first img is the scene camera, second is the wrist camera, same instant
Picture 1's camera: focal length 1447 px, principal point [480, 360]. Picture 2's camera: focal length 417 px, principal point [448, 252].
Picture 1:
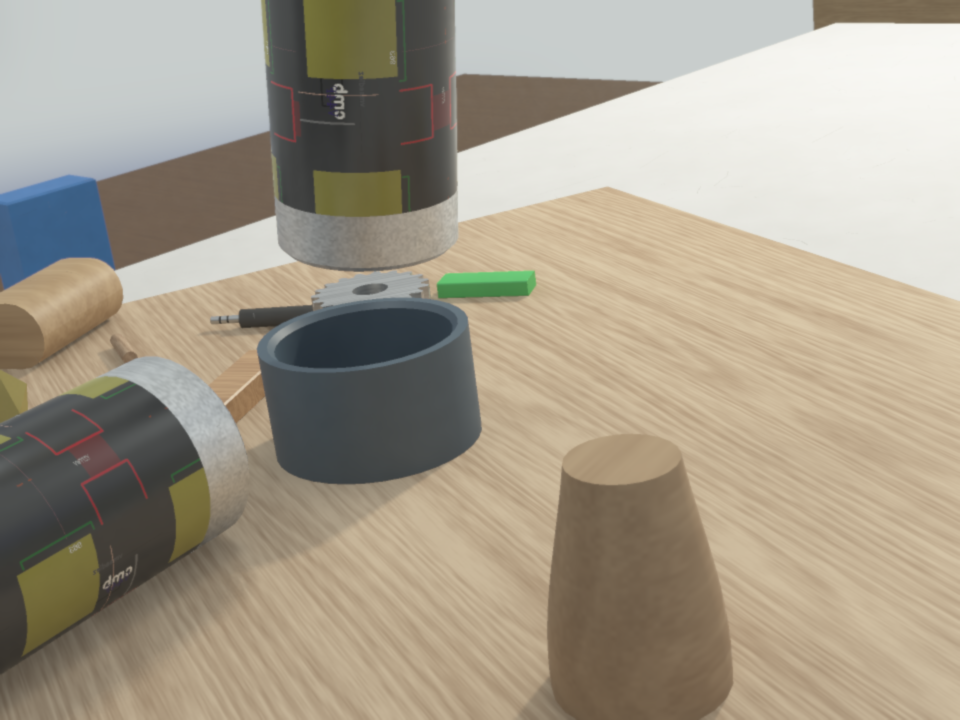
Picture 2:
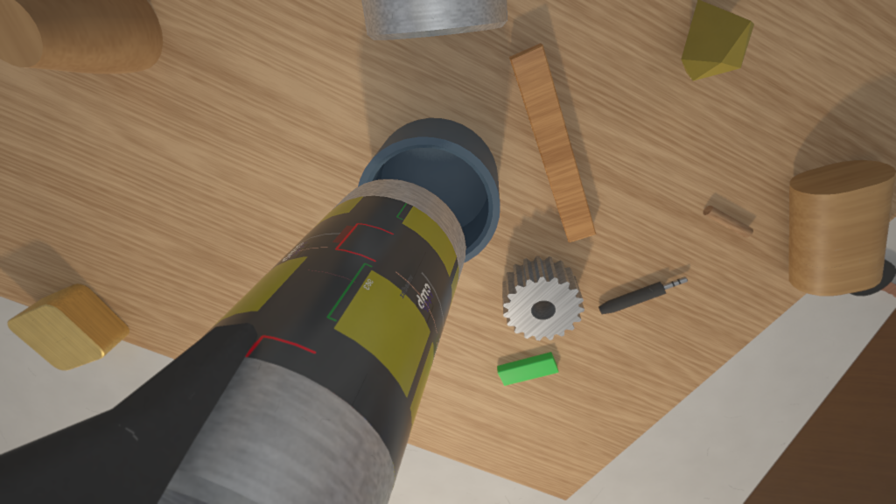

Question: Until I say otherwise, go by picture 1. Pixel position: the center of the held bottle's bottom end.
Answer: [368, 242]

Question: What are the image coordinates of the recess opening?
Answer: [362, 332]

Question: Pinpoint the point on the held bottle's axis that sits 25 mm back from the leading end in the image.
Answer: [365, 166]

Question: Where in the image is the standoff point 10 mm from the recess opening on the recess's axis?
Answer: [358, 304]

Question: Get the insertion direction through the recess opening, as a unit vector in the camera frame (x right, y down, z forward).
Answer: [0.12, 0.93, 0.35]

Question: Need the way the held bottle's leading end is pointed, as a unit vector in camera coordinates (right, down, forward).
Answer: [0.01, 0.91, 0.41]

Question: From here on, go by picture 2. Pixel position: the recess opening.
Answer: [427, 209]

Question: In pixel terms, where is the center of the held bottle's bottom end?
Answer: [399, 241]

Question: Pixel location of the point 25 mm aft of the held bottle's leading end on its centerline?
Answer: [379, 274]

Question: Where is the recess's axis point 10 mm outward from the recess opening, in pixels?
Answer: [424, 218]

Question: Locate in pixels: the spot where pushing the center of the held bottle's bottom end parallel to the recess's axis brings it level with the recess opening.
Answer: [411, 210]

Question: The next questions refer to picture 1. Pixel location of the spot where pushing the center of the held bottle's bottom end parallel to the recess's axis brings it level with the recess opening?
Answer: [382, 334]

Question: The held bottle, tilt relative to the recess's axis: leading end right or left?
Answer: Left

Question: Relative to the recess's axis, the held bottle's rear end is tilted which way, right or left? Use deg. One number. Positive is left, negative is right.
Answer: -6

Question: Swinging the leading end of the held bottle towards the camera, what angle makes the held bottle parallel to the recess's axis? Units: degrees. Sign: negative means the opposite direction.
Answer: 4

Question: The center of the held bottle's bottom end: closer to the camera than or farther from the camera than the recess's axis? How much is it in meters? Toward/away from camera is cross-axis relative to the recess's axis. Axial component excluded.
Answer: 0.0050 m closer

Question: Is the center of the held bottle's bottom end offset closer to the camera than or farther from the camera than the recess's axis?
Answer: Closer

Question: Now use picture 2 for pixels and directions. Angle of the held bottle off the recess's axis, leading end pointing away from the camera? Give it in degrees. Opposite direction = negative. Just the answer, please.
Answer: -3

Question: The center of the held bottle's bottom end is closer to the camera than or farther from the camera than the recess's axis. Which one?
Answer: Farther
